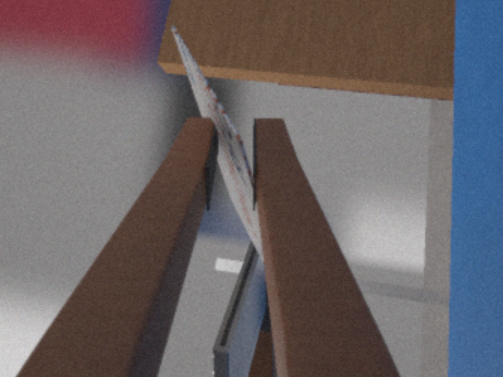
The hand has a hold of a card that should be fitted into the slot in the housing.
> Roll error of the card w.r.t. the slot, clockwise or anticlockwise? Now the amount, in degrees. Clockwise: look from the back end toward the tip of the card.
35° anticlockwise

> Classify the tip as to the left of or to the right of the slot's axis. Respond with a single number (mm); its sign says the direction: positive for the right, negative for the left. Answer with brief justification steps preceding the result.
Tip at (258, 251), slot at (243, 281)
Gap along the axis ≈ 10.8 mm
Pushed straight in, it lands at (258, 273)
Its miss has a component of 14.8 px to the right
Scale that way ≈ 2.68 px/mm
Offset = 14.8 / 2.68 = 5.5 mm
Answer: 5.5

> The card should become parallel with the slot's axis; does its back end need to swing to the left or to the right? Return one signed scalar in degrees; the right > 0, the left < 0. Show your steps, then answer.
Tip at (258, 251)
50 mm back along its center line: (230, 164)
If it were straight, that would be at (260, 132)
The difference has a component of 29.1 px to the left
At about 3.19 px/mm, that's 29.1 / 3.19 = 9.1 mm
Its back end leans asin(9.1 / 50) = 10° that way, so its tip points to the right
Answer: 10

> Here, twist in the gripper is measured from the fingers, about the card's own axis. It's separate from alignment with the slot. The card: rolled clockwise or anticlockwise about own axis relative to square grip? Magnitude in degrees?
24° anticlockwise

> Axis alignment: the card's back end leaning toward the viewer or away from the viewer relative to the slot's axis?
Toward

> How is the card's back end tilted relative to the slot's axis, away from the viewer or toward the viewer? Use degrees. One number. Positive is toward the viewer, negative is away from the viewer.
17

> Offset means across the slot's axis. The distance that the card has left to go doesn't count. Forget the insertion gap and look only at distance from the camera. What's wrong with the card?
Too far from the camera.
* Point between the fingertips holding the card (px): (235, 135)
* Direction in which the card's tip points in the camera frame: [0.16, 0.74, 0.66]
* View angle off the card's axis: 32°
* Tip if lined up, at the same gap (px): (243, 259)
